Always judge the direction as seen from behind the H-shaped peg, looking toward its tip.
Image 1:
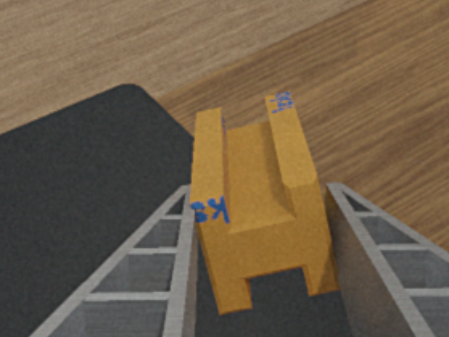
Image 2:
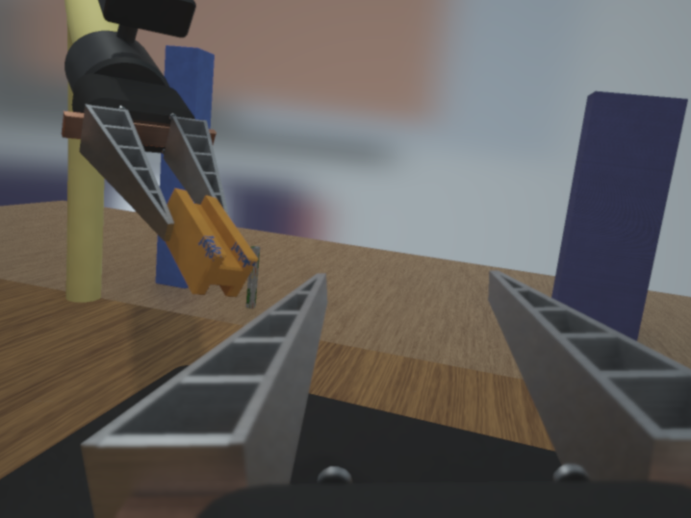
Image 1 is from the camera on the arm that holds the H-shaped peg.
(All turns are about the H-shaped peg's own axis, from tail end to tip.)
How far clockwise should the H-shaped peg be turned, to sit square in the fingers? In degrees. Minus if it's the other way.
+13
